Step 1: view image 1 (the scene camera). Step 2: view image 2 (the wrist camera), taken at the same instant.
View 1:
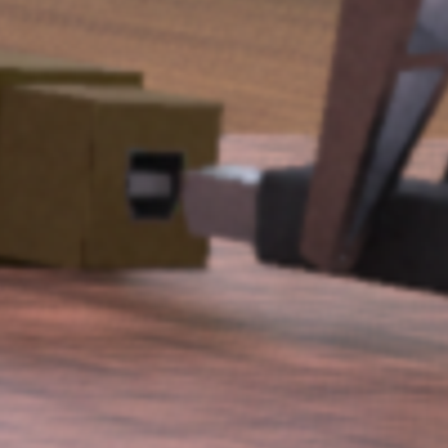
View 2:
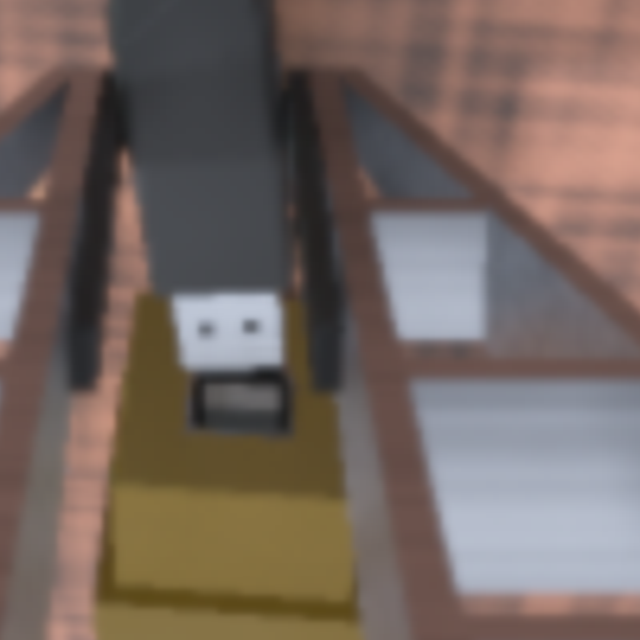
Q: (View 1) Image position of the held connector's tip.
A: [206, 199]
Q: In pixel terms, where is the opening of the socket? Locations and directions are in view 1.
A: [154, 185]
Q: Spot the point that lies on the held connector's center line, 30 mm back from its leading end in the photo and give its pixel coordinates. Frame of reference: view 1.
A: [411, 233]
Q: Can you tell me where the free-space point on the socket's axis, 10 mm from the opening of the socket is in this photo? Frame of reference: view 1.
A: [214, 196]
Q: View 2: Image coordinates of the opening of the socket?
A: [241, 391]
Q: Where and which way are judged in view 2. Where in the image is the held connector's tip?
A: [233, 331]
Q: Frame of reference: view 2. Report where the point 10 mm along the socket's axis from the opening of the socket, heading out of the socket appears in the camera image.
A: [243, 323]
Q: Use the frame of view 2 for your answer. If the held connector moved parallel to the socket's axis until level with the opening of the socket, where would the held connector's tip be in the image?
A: [232, 384]
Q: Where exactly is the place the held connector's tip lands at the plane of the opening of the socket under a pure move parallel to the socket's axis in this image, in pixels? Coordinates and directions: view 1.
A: [159, 191]
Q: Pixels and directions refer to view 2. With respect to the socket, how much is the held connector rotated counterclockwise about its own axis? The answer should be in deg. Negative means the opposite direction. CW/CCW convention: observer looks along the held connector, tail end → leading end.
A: +4
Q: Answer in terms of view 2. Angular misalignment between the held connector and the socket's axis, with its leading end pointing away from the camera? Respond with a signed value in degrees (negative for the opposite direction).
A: 0
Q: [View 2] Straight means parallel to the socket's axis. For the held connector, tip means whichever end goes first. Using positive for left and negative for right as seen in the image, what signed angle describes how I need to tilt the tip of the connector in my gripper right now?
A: 5°
